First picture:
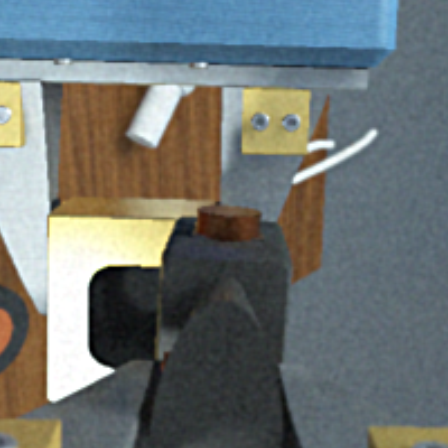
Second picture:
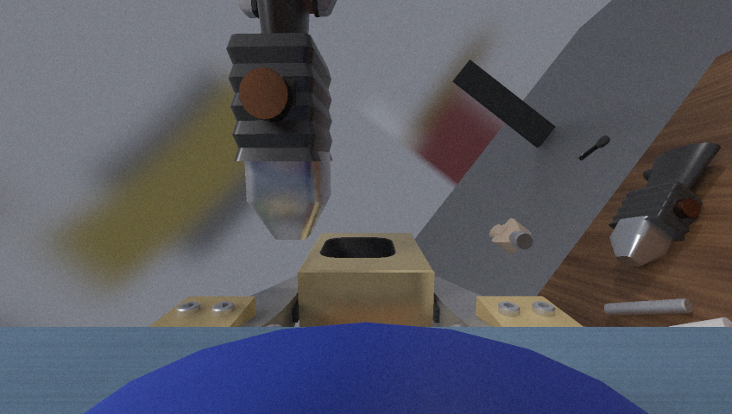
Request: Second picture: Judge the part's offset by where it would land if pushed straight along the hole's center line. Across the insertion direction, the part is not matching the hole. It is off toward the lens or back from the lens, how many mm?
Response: Toward the lens, 12.2 mm.

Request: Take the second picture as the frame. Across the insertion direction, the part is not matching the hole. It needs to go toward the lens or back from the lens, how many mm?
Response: Back from the lens, 12.2 mm.

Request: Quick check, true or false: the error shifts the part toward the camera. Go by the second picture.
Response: True

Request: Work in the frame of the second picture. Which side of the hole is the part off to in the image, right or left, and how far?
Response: Left, 23.9 mm

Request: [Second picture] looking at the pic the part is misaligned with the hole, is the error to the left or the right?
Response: to the left
